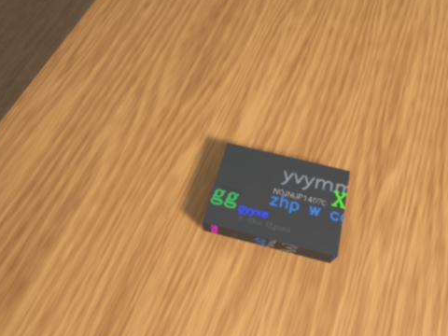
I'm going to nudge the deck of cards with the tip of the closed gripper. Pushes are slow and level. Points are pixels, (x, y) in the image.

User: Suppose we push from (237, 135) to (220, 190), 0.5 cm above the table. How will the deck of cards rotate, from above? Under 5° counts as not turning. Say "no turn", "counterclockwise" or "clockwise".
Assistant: counterclockwise
